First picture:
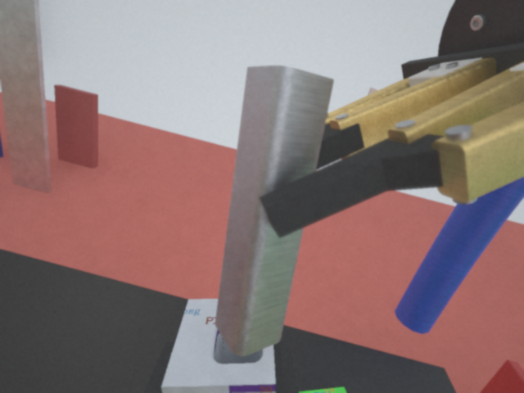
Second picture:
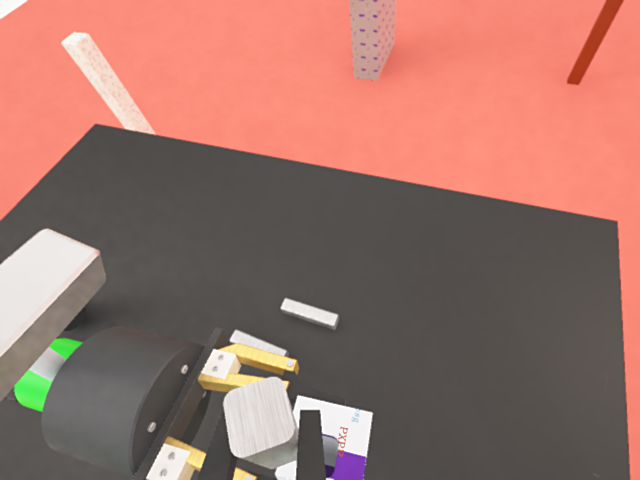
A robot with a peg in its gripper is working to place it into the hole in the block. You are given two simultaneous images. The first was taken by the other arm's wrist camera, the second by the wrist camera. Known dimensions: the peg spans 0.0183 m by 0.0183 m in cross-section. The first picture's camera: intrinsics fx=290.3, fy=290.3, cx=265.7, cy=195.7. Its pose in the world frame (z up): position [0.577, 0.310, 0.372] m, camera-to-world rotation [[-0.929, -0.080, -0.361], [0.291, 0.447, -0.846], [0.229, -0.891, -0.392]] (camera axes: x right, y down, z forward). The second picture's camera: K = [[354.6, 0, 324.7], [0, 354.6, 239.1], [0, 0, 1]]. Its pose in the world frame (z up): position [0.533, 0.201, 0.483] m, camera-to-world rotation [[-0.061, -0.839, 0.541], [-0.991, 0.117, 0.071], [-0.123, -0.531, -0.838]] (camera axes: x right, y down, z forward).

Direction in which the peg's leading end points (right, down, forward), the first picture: [-0.15, 0.95, 0.28]
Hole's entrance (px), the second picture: [317, 453]
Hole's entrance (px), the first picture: [238, 340]
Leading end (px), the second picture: [281, 442]
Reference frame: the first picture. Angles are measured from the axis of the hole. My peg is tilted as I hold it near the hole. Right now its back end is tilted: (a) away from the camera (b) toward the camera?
a
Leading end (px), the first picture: [247, 329]
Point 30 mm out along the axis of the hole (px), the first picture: [235, 281]
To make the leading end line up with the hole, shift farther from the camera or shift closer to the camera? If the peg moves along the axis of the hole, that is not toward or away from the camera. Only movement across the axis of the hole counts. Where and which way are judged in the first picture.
Farther
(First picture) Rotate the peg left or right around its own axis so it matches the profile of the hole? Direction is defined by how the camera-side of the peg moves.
Left
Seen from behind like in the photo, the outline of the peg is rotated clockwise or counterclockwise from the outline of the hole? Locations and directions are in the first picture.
counterclockwise
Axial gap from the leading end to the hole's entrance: 0.0225 m
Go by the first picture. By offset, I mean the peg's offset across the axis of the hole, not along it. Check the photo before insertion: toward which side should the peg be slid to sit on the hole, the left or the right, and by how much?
The left, 3.4 mm
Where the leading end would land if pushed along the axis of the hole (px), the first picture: [249, 375]
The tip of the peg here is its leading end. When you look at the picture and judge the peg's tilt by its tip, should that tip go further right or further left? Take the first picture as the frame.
The tip should go further right.
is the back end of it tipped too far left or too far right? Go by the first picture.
right
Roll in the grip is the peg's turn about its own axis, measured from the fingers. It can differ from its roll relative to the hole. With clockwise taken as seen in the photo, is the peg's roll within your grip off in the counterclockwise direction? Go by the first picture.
Yes
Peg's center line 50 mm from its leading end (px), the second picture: [269, 428]
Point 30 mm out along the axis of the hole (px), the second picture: [314, 434]
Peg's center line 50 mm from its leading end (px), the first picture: [271, 187]
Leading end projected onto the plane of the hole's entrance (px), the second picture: [287, 455]
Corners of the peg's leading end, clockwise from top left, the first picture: [211, 319], [256, 306], [285, 339], [236, 359]
